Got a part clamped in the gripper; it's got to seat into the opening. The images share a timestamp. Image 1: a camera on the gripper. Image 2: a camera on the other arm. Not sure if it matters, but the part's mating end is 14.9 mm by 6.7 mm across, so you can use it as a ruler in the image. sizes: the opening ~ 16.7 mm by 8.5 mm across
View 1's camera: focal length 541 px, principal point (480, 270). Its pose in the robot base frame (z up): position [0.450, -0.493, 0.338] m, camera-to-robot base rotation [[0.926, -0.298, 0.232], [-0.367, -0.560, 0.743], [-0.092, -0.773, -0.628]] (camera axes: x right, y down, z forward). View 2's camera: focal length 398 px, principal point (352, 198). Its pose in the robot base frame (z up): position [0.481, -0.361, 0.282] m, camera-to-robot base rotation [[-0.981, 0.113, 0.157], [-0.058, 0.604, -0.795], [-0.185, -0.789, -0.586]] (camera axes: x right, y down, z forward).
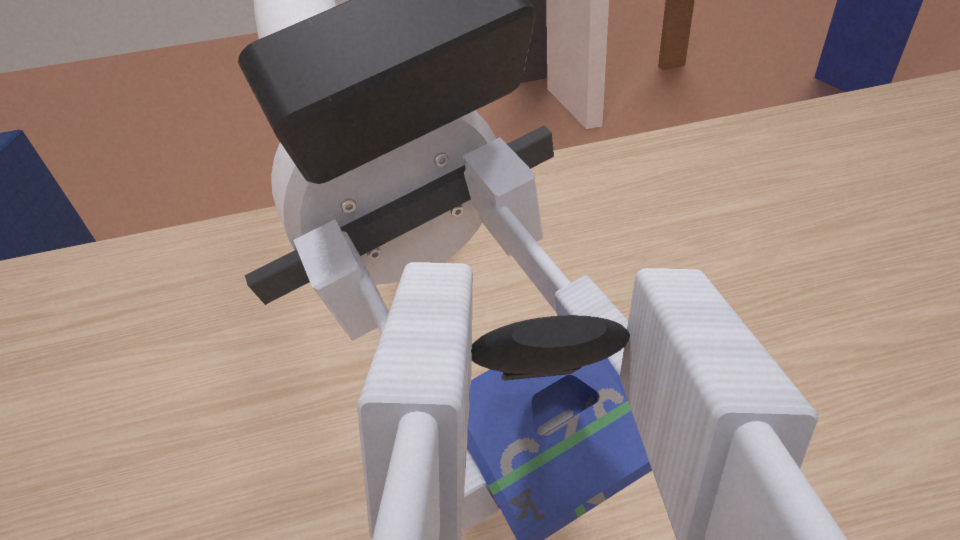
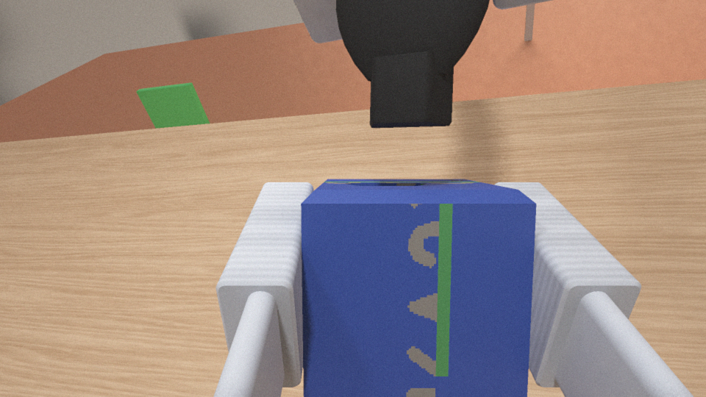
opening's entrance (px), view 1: (560, 401)
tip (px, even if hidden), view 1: (535, 361)
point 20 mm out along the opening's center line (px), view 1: (575, 391)
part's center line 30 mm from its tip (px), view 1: (553, 339)
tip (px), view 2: (404, 125)
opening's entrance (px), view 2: (387, 184)
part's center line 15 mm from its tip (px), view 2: (407, 35)
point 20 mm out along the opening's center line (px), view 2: (388, 80)
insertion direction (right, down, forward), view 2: [0.00, 0.99, 0.10]
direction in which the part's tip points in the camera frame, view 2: [-0.02, 1.00, 0.06]
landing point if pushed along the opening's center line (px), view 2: (403, 188)
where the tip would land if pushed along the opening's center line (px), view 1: (531, 369)
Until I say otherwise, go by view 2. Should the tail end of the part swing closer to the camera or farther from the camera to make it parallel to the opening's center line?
closer
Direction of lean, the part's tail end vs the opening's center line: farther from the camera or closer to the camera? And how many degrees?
farther, 3°
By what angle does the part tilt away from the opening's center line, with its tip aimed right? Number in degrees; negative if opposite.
-1
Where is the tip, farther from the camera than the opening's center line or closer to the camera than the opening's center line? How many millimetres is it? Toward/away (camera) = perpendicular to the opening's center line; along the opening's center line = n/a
closer, 9.1 mm
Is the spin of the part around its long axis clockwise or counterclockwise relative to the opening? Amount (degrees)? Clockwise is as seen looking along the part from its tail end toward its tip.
clockwise, 24°
